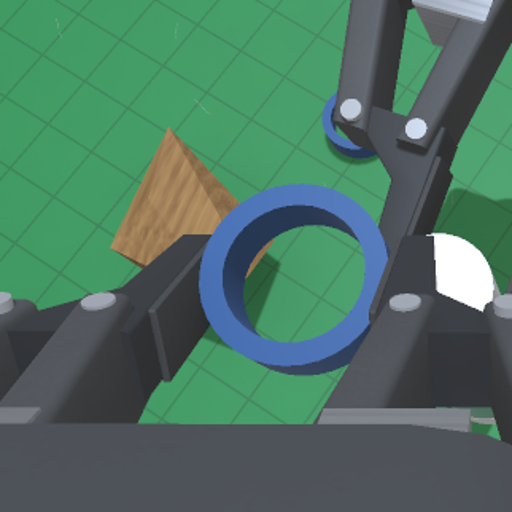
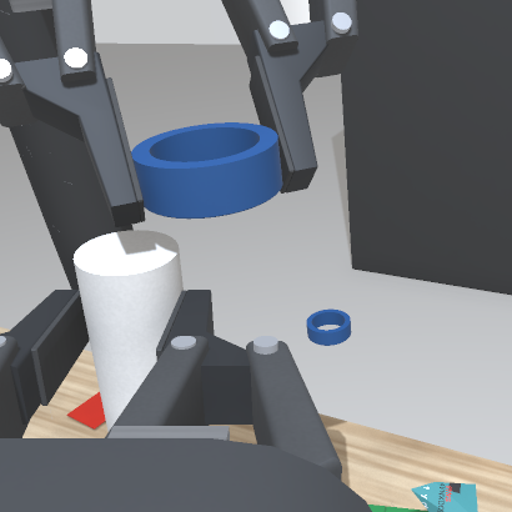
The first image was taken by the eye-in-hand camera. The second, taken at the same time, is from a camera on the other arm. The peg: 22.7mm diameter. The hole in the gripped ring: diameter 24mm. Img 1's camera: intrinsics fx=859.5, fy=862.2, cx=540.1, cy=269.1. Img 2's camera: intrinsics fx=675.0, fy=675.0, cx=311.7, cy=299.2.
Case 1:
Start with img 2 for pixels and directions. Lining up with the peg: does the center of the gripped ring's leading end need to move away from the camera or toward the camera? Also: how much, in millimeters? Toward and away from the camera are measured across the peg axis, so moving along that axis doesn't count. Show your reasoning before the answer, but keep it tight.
Img 2: leading end at x=212, y=190, peg at x=126, y=251
Img 1: leading end at x=310, y=288, peg at x=434, y=289
Let g be the gap along the axis, d the offset away from img 2's camera, and s the offset to the right in img 2
s ≈ 20.2 mm
In img 2 it looks 11.1 mm out along the axis: 0.9 g + 0.43 d - 0.03 s = 11.1
In img 1 it looks 12.4 mm out along the axis: 0.33 g - 0.71 d + 0.61 s = 12.4
Solving: g = 10.7 mm, d = 4.9 mm
So: Toward, 4.9 mm
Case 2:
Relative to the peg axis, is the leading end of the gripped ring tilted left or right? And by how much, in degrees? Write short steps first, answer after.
Leading end at x=212, y=190
10 mm back along its center line: x=205, y=147
If it were straight, that would be at x=209, y=147
The difference has a component of 3.5 px left
At about 4.63 px/mm, that's 3.5 / 4.63 = 0.8 mm
Its tail end leans asin(0.8 / 10) = 5° that way, so its leading end points right
So: Right, 5°
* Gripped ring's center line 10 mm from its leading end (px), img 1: x=295, y=273
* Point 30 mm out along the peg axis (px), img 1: x=399, y=236
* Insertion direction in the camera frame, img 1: [0.07, 0.30, 0.95]
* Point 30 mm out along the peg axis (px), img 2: x=105, y=115
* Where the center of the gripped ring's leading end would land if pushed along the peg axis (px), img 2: x=216, y=233
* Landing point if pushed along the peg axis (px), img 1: x=327, y=303
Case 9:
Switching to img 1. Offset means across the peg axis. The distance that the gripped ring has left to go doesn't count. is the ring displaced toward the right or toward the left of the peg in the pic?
toward the left
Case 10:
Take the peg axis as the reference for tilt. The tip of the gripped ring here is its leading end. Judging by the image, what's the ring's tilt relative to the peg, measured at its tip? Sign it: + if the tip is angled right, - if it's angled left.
-4°
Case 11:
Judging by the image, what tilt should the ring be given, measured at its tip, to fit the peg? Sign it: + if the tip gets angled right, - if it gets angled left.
4°
